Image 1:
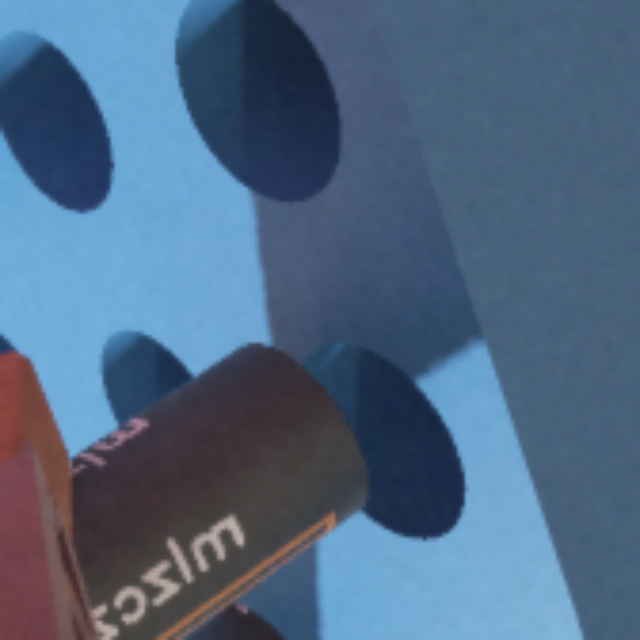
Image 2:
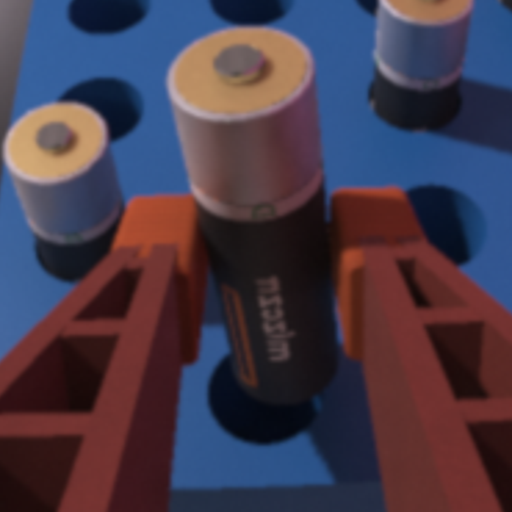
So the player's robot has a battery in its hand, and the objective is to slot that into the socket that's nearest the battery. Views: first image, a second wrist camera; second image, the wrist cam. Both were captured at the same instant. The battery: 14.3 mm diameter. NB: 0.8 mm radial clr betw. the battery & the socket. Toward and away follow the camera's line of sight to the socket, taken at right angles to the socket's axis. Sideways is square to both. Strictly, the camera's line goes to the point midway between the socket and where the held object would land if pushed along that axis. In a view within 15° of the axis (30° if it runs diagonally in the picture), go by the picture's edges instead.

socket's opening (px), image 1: [377, 442]
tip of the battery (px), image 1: [301, 426]
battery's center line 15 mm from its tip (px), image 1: [137, 539]
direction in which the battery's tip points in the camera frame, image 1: [0.80, -0.49, 0.33]
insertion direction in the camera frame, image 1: [0.78, -0.43, 0.45]
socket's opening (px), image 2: [264, 391]
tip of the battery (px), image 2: [286, 360]
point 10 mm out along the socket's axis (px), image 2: [262, 357]
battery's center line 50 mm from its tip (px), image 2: [239, 68]
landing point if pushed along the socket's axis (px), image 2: [286, 374]
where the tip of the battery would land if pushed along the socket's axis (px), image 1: [339, 401]

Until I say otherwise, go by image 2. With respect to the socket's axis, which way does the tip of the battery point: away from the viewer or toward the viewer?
toward

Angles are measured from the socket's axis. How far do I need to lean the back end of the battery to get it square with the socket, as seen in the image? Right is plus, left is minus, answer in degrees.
4°

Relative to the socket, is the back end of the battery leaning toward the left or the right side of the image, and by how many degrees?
Toward the left side, 4 degrees

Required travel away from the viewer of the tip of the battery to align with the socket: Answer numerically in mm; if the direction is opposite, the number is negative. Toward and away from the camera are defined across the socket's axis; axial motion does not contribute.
-2.6

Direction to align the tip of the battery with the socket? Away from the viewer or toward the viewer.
toward

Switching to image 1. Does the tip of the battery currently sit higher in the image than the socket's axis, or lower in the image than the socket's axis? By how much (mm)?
higher, 3.9 mm

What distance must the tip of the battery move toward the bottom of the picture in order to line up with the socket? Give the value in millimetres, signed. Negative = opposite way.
+3.9

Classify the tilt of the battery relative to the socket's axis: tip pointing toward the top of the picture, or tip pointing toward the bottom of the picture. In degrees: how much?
up, 1°
